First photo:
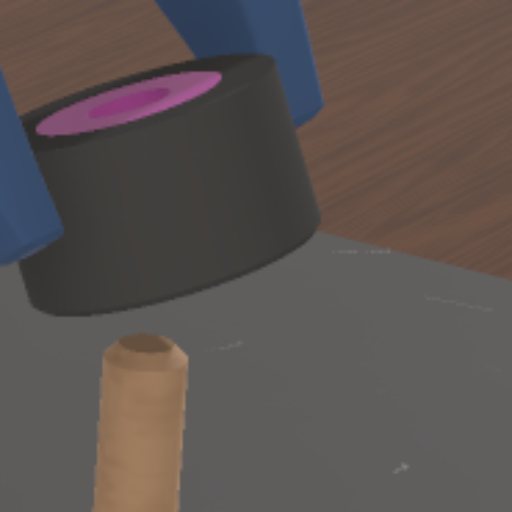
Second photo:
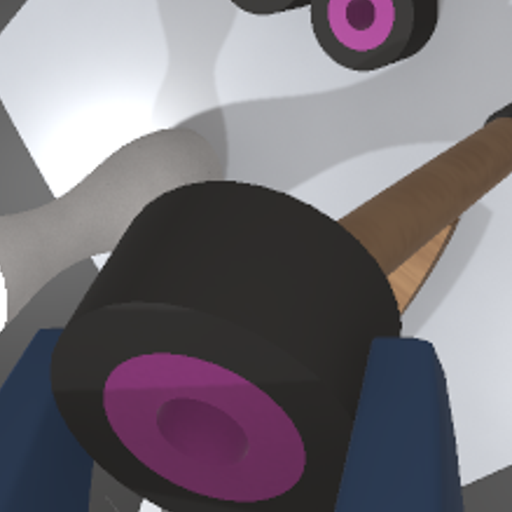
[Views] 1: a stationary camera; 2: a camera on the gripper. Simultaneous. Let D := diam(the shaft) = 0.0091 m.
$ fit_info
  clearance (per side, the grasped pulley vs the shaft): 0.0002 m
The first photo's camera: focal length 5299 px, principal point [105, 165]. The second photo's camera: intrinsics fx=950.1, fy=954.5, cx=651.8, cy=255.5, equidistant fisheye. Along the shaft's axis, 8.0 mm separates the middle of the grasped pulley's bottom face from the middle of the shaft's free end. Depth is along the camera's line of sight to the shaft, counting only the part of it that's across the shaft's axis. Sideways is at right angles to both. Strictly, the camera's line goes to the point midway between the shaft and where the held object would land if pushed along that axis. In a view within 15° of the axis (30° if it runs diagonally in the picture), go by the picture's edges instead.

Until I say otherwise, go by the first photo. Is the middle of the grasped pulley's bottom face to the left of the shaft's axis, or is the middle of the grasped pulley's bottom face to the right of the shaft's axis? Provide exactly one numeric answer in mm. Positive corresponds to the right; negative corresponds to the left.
3
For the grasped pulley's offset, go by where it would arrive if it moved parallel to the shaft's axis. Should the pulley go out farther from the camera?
No
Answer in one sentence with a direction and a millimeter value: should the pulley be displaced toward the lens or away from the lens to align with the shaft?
It should be displaced 3 mm toward the lens.
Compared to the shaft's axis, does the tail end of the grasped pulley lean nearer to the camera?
No
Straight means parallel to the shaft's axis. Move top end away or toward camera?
toward
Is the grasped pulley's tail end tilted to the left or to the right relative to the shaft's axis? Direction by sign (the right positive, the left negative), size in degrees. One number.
-20
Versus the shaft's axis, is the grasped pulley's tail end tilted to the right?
No
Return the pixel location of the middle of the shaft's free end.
[146, 343]
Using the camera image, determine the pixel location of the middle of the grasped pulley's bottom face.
[177, 266]
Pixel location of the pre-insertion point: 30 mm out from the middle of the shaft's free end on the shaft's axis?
[164, 76]
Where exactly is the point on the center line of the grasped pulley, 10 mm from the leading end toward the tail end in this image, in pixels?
[151, 178]
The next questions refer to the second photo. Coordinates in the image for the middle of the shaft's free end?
[323, 278]
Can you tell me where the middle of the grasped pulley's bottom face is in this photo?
[258, 302]
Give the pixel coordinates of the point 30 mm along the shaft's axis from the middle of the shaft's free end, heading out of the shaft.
[166, 401]
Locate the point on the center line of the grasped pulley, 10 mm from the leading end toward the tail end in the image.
[228, 369]
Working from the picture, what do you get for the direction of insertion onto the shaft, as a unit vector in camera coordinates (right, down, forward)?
[0.18, -0.34, 0.92]
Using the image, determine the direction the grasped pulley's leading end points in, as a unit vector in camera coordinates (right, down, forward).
[0.00, -0.62, 0.78]
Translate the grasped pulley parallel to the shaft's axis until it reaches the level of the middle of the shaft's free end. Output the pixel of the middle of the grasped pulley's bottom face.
[295, 275]
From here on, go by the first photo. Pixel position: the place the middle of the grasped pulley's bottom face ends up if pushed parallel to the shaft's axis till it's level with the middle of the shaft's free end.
[172, 336]
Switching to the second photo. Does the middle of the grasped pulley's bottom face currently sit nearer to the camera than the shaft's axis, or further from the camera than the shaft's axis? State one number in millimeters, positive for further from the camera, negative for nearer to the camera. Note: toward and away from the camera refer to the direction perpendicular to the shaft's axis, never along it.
3
